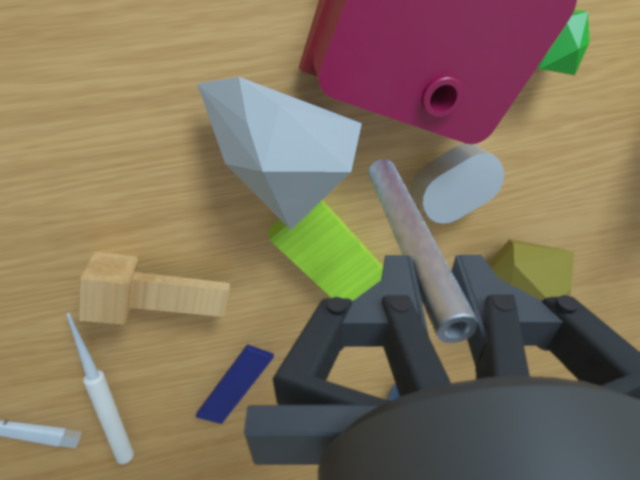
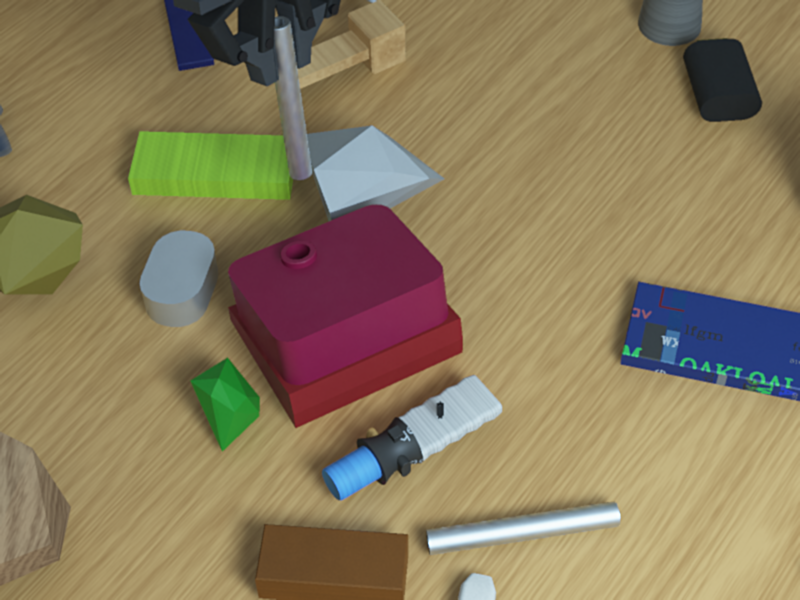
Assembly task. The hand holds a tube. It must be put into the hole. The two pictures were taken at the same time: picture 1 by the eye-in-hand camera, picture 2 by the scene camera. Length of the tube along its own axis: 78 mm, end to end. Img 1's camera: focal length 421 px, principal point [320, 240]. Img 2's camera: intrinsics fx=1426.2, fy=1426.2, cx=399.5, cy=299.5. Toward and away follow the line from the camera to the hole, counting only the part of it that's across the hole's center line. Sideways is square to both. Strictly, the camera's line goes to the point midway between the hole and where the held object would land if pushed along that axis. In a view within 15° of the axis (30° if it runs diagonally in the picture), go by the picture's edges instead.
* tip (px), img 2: [300, 172]
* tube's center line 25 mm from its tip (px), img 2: [293, 127]
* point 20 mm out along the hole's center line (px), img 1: [462, 120]
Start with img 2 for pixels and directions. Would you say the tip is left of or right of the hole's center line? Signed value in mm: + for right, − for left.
8.0
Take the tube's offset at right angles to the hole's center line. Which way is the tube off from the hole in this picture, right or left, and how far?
Right, 8.0 mm
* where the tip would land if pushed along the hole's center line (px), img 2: [306, 204]
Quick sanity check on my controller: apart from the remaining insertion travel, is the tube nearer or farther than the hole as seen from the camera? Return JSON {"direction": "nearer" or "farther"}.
{"direction": "farther"}
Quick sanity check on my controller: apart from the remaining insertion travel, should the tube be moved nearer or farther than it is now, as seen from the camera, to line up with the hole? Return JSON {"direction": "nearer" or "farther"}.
{"direction": "nearer"}
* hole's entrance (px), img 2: [298, 251]
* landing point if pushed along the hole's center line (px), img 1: [371, 148]
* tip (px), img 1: [381, 171]
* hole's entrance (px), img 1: [443, 98]
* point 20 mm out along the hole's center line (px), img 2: [290, 215]
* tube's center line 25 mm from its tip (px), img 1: [398, 207]
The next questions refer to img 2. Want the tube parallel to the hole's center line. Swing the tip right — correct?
yes
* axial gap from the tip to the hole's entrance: 18.2 mm
